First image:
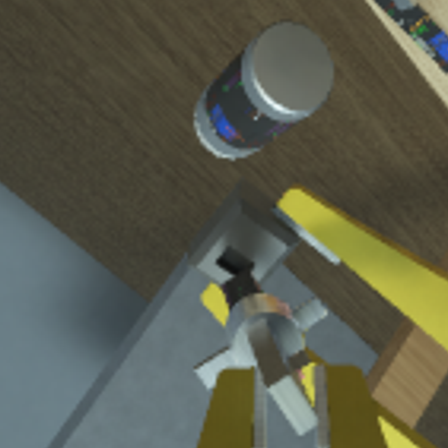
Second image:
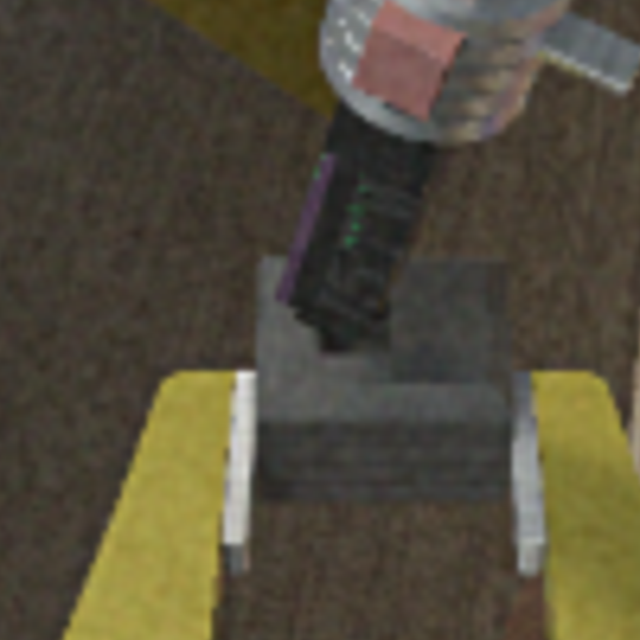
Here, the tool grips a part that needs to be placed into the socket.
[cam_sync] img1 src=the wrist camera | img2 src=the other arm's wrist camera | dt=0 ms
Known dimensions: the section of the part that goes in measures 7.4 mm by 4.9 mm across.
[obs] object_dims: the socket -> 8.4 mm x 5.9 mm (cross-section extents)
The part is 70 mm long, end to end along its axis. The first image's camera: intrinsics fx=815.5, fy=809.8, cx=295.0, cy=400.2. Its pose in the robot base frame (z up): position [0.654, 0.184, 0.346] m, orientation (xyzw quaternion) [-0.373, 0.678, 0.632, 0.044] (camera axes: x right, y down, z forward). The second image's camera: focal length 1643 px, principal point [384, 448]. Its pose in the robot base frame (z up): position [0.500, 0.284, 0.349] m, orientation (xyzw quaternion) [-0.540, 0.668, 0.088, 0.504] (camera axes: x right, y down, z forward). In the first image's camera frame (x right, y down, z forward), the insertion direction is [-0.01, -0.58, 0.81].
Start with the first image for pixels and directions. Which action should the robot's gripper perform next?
Tilt the part's tail end 8° left and 12° to the far side, pivoting on its tip. Turn it 22° counterclockwise, as seen from its tail end. Shift the part 3 mm left and 4 mm to the near side. Then slide it straight in.
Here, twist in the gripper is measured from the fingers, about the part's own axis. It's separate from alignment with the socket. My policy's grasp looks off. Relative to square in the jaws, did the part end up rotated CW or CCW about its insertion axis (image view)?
CCW
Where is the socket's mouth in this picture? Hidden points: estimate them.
[235, 263]
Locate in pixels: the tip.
[245, 291]
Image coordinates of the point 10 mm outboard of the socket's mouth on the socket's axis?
[233, 281]
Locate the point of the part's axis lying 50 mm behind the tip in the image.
[276, 363]
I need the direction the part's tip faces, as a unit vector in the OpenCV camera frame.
[-0.18, -0.41, 0.89]
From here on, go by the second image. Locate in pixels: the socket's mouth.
[354, 318]
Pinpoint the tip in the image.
[334, 307]
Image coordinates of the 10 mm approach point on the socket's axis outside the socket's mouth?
[352, 244]
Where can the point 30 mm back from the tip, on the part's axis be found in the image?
[428, 52]
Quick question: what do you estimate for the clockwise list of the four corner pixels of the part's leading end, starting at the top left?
[325, 272], [370, 294], [342, 344], [296, 322]
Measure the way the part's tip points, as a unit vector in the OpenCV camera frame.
[-0.25, 0.55, 0.80]
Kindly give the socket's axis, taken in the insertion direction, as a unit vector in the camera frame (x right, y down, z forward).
[0.00, 0.58, 0.81]
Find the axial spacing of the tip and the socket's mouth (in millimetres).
7 mm
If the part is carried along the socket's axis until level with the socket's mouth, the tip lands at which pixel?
[336, 359]
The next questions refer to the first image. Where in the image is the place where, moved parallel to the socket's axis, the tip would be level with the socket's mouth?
[246, 278]
